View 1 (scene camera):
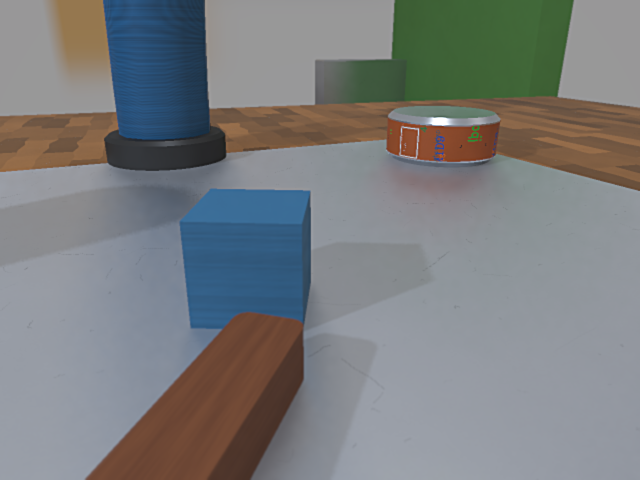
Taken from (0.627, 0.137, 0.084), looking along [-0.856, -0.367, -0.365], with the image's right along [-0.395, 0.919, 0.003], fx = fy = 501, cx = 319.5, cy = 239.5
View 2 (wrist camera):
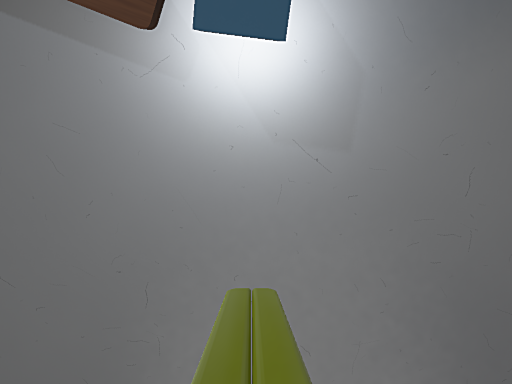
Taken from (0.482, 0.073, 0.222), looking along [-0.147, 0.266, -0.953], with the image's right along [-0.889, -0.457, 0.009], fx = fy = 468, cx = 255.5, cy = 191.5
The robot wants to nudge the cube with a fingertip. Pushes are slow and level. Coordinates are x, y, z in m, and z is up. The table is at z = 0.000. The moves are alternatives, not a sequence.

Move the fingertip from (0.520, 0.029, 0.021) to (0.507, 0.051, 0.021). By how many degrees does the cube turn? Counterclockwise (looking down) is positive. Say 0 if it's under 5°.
13

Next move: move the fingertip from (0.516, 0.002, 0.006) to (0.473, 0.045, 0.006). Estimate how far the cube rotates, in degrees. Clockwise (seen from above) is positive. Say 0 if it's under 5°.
41

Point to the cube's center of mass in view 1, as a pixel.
(253, 255)
